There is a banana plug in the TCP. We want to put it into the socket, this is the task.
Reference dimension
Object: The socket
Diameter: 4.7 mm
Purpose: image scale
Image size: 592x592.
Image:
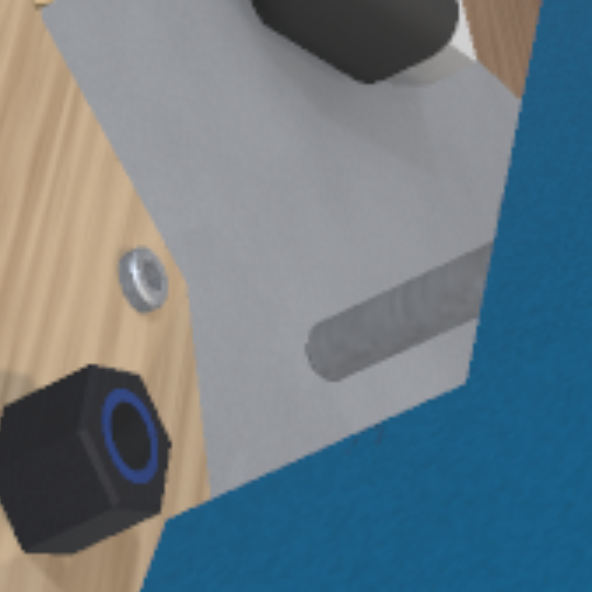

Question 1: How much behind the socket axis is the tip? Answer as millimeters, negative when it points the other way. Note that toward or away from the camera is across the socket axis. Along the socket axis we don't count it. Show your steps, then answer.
Tip at [320, 355], socket at [130, 436]
Gap along the axis ≈ 15.1 mm
Pushed straight in, it lands at [127, 447]
Its miss has a component of 6.1 px toward the viewer
Scale that way ≈ 7.95 px/mm
Offset = 6.1 / 7.95 = 0.8 mm
Answer: -0.8

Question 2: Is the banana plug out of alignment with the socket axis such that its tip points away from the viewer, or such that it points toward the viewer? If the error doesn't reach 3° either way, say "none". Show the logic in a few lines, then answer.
If it were straight, the banana plug would be seen about 65° from end-on
It's seen about 55° from end-on
Its back end leans 65 - 55 = 10° toward the viewer, so its tip points away from the viewer
Answer: away

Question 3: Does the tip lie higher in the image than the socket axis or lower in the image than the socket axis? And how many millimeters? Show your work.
Tip at [320, 355], socket at [130, 436]
Gap along the axis ≈ 15.1 mm
Pushed straight in, it lands at [127, 447]
Its miss has a component of 9.2 px toward the bottom of the picture
Scale that way ≈ 15.32 px/mm
Offset = 9.2 / 15.32 = 0.6 mm
Answer: lower, 0.6 mm
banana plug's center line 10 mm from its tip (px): [439, 300]
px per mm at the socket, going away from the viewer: 7.9
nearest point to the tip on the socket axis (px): [321, 344]
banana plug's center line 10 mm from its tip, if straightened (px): [450, 293]
